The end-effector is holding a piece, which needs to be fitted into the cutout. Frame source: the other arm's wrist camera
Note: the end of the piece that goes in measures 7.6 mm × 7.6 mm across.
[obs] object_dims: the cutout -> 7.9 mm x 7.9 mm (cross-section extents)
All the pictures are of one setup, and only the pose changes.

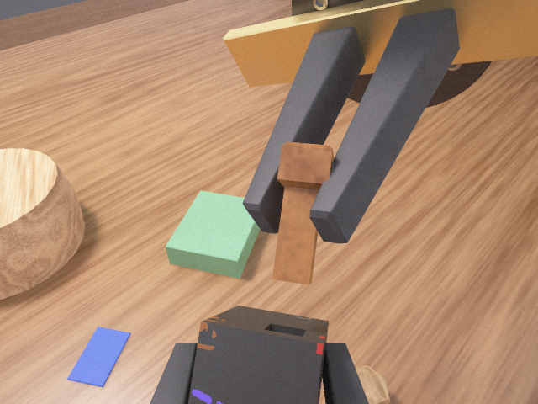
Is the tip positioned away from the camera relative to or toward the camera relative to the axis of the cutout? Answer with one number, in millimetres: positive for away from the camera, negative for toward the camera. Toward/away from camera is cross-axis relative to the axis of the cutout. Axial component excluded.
0

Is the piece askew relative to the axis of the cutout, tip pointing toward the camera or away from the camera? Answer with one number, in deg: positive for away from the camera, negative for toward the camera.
0

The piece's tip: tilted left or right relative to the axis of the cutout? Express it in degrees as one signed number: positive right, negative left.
0

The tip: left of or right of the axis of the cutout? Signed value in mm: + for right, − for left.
0

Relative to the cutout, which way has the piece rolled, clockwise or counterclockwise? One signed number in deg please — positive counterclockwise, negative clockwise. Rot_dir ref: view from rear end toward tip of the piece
0

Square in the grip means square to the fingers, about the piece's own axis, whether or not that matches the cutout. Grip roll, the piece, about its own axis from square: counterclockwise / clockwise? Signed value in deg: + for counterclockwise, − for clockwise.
+24
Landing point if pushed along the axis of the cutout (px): [286, 329]

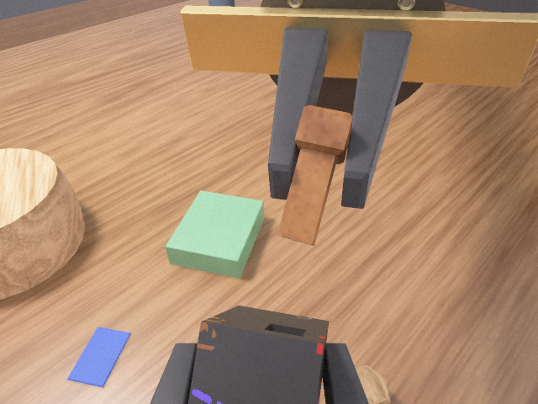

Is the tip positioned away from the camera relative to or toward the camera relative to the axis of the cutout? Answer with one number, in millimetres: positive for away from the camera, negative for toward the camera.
+1

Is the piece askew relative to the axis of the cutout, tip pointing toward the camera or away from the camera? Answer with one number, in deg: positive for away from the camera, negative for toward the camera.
+1

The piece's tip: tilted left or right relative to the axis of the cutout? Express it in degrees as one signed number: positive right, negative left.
-8

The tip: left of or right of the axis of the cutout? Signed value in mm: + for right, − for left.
0

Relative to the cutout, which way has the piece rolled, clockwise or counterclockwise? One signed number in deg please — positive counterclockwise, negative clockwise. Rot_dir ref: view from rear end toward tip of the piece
0

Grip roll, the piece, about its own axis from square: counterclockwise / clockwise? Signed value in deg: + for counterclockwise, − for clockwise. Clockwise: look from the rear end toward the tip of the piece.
0
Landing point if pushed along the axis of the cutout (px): [284, 328]

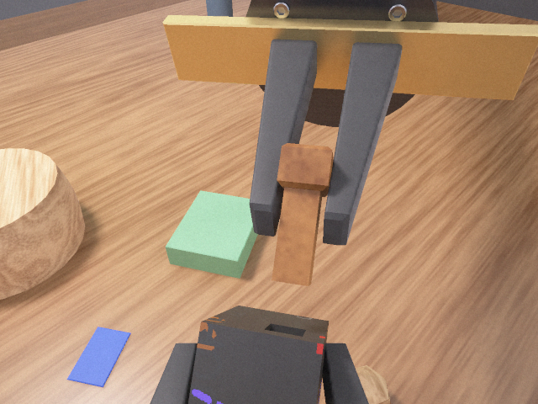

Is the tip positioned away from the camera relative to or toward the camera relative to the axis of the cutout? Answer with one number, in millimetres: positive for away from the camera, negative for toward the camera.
0

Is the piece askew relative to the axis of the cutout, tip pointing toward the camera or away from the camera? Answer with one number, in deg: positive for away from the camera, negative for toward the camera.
0

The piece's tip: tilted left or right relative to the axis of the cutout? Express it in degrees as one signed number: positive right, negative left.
0

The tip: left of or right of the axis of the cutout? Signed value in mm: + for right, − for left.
0

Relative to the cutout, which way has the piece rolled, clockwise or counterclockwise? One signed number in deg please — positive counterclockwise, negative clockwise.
0

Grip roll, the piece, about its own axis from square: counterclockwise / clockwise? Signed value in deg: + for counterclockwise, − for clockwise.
0
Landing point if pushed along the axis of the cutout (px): [285, 329]

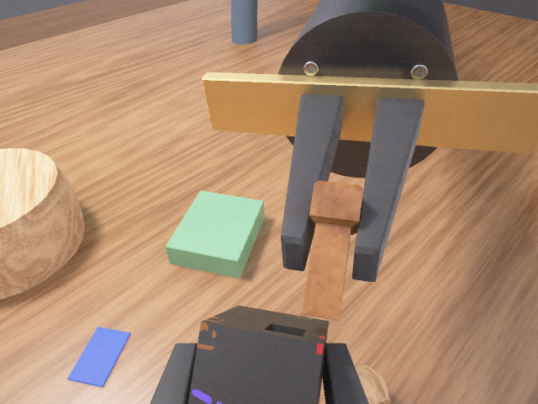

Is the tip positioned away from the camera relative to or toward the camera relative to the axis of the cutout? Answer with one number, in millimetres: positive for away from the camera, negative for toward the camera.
+2

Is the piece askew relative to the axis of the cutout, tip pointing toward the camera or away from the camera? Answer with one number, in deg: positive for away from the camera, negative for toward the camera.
-9

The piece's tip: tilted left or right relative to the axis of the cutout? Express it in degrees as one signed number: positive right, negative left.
-1

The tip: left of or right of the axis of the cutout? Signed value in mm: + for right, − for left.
+7

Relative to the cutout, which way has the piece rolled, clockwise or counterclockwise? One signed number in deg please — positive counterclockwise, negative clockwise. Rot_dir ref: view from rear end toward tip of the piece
-1

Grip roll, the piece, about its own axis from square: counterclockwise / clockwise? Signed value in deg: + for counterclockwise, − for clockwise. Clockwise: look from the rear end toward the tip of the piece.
+2
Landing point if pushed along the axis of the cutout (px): [319, 333]

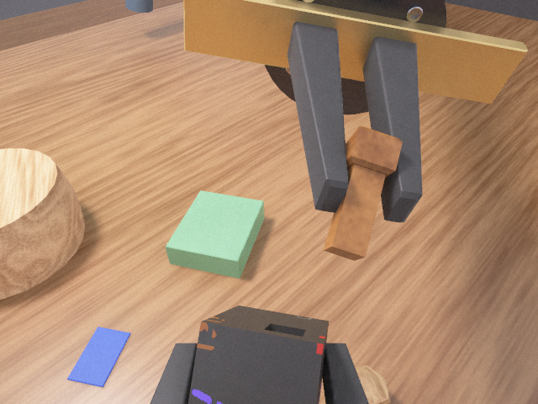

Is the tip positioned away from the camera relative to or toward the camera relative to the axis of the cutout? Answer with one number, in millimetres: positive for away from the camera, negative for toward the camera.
+5

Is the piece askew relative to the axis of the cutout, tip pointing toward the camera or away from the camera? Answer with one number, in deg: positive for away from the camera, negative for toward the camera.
-10

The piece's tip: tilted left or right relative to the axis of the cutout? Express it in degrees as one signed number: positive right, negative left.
-8

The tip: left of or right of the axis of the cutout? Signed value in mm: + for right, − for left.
+10

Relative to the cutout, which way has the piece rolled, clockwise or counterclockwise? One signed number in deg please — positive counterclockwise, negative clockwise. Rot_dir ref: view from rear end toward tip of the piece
+15

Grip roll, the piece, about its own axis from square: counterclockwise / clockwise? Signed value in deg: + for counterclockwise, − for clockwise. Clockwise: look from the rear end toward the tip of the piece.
+1
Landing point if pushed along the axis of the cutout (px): [334, 333]

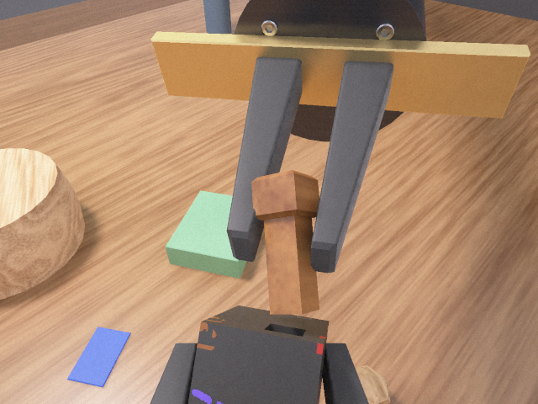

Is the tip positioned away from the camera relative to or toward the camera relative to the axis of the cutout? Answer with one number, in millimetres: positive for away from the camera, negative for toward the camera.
0

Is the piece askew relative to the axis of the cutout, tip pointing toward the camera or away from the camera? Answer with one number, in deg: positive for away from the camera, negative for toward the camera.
-1

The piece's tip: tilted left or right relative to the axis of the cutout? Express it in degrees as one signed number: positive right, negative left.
+12

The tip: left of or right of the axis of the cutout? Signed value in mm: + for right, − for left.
+1

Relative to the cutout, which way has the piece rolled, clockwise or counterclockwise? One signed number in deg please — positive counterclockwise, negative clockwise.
-24

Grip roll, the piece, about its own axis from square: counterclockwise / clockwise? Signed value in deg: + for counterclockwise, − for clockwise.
-24
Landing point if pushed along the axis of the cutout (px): [292, 331]

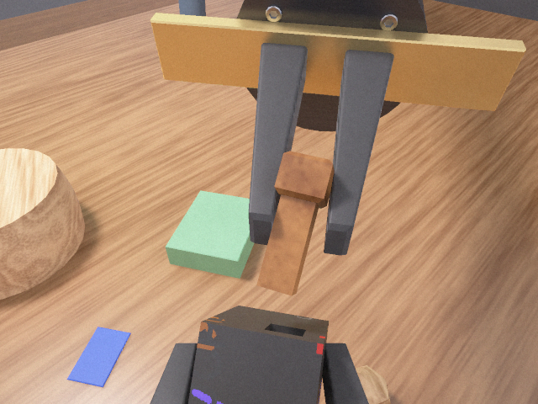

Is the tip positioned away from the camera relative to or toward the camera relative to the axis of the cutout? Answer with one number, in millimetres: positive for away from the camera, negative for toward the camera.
0

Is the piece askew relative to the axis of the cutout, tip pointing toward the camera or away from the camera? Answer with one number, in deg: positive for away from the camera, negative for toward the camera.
+1

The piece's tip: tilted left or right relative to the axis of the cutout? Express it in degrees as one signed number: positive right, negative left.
-7

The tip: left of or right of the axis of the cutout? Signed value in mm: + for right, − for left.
-3

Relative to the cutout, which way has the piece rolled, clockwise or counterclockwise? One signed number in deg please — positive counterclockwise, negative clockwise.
-1

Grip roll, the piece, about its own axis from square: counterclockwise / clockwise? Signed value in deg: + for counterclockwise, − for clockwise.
-6
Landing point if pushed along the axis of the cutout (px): [272, 327]

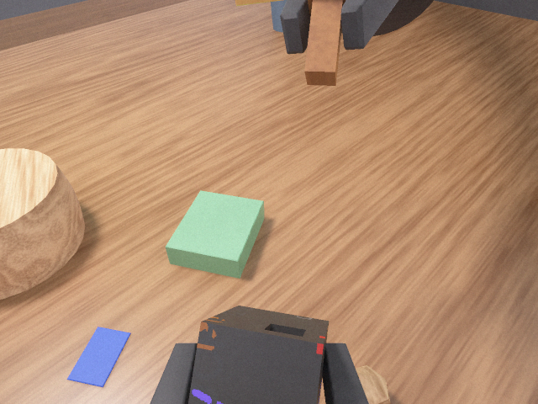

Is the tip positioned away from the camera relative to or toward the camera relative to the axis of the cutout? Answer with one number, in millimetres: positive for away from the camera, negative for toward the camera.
+12

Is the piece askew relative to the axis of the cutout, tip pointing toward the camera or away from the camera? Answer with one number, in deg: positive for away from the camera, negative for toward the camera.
-2

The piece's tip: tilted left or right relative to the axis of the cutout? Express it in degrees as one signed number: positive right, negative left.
+1

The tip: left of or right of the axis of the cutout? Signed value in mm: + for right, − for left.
0

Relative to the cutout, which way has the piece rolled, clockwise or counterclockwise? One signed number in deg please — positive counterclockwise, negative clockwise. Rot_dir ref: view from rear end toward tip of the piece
0

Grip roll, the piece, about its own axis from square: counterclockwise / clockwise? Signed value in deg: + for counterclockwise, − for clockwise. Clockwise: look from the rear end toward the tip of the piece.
+11
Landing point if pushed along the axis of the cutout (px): [288, 320]
